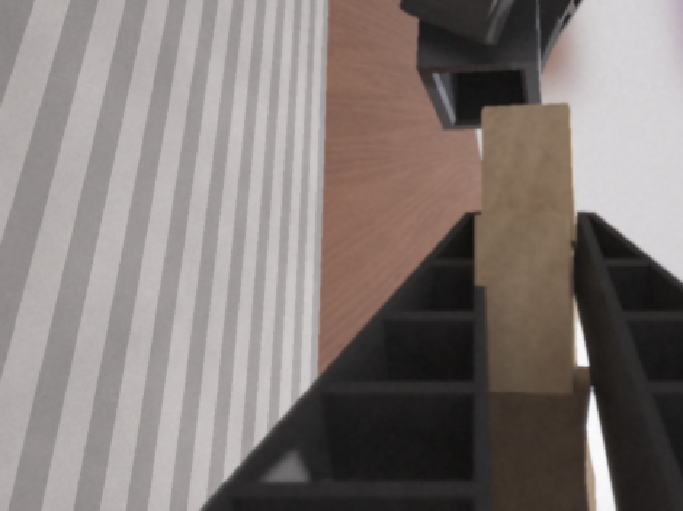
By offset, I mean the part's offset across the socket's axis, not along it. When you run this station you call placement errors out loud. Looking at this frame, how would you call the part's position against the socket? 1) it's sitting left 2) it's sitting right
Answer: 2
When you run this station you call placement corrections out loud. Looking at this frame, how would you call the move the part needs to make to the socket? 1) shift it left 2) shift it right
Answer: 1
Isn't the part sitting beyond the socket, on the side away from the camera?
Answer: No
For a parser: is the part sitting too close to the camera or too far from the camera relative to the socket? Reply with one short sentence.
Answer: It is too close to the camera.
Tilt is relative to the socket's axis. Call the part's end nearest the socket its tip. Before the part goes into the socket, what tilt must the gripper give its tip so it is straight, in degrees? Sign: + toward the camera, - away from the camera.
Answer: -7°
